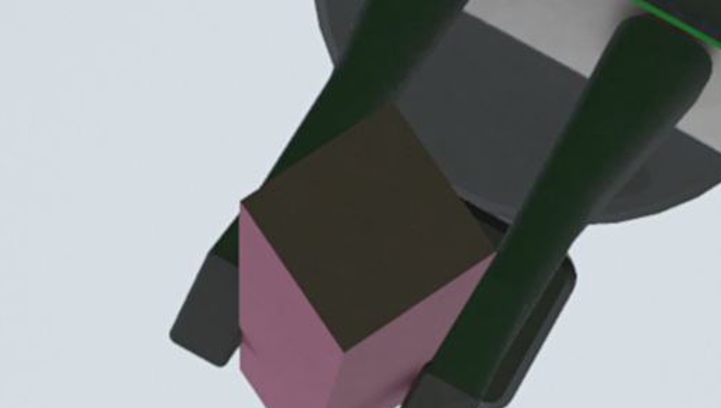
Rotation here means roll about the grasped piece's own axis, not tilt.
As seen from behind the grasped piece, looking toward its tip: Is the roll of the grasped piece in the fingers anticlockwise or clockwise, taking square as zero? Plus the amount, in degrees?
27° anticlockwise
